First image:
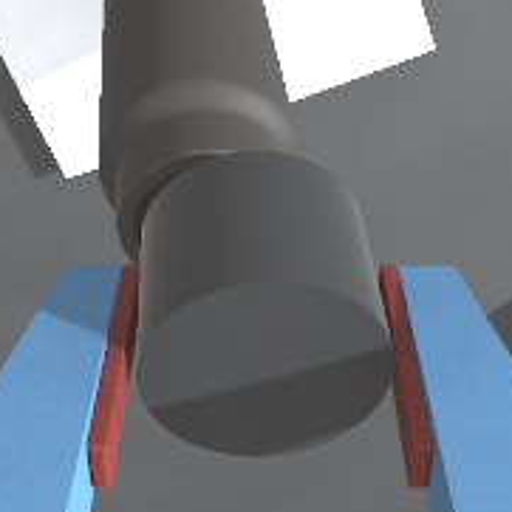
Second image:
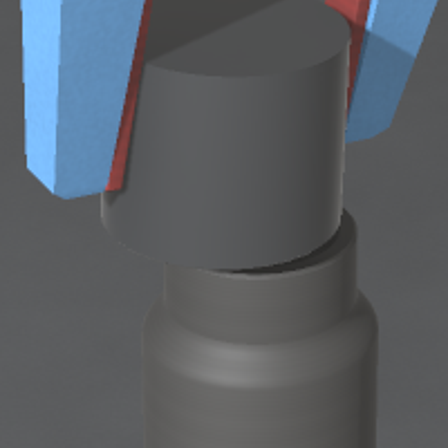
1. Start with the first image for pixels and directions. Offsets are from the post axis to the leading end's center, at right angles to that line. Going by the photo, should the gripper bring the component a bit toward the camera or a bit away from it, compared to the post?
A bit toward the camera, 1 mm.
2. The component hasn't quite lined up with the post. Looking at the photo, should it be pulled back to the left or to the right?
It should be pulled back to the left.
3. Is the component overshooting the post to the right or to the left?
right
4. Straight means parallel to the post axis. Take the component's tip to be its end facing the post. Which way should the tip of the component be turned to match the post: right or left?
Left
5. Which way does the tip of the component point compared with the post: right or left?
Right
